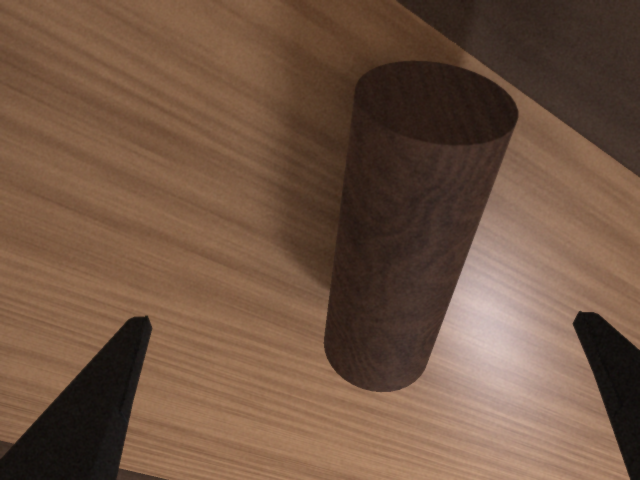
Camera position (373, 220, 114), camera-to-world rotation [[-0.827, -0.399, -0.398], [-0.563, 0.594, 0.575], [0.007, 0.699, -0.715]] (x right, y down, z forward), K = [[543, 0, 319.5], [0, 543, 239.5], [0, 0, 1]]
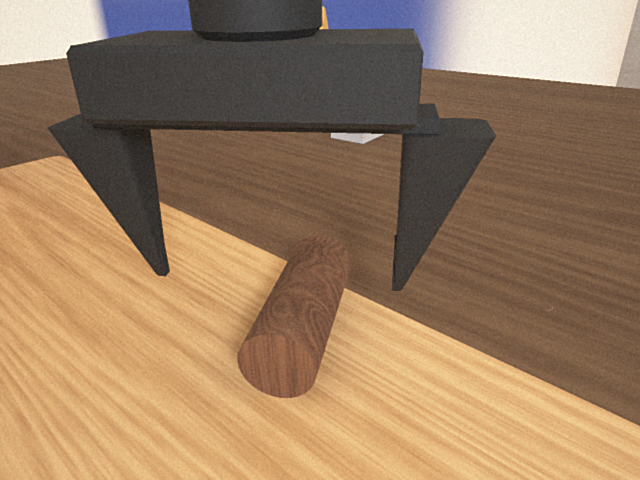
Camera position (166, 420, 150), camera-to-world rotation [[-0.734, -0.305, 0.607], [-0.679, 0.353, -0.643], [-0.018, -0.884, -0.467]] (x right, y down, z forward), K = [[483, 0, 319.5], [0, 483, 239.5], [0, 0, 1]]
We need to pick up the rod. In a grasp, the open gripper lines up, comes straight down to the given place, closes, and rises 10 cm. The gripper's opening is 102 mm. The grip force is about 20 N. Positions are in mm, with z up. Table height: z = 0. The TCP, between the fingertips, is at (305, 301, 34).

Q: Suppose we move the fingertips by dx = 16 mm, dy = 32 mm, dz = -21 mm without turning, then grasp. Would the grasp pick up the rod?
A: No
